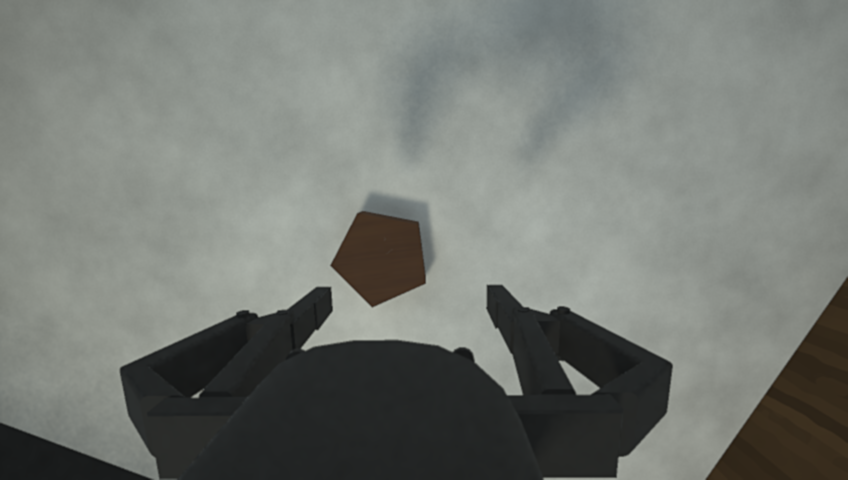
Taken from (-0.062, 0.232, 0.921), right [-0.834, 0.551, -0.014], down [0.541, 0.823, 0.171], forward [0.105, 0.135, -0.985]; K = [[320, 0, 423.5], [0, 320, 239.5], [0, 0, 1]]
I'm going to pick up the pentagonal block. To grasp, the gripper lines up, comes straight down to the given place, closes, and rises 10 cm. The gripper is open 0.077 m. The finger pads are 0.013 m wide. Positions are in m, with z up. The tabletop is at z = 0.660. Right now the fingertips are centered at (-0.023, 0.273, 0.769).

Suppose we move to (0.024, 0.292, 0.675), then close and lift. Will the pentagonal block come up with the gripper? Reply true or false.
false
